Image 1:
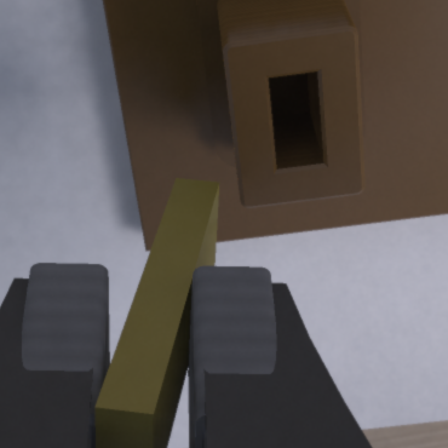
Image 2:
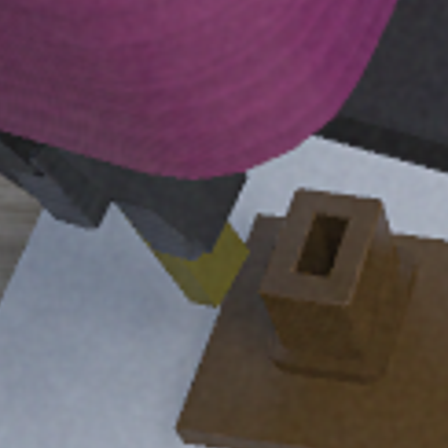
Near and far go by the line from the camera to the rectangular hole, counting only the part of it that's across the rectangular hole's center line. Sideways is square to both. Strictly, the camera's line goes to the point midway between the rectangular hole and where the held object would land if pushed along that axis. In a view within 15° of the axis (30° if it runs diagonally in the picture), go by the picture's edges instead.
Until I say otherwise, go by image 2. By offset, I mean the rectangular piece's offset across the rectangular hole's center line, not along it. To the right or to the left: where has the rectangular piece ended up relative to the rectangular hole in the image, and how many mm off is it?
To the left, 13.3 mm
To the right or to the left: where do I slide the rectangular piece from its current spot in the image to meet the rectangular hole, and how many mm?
To the right, 13.3 mm
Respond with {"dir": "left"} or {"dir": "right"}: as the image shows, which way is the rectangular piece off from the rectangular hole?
{"dir": "left"}
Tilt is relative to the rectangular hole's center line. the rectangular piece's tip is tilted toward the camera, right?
yes
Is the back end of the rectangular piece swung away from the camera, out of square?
Yes
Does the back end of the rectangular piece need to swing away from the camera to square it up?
No
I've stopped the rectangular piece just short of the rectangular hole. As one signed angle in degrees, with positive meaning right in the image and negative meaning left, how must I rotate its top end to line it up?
8°
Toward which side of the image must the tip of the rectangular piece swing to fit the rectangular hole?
Left
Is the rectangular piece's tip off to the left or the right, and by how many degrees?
The right, 8°
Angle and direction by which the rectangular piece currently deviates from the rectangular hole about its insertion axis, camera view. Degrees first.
9° clockwise
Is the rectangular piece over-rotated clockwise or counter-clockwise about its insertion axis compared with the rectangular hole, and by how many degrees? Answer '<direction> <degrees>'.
clockwise 9
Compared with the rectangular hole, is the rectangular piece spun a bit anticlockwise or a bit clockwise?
clockwise
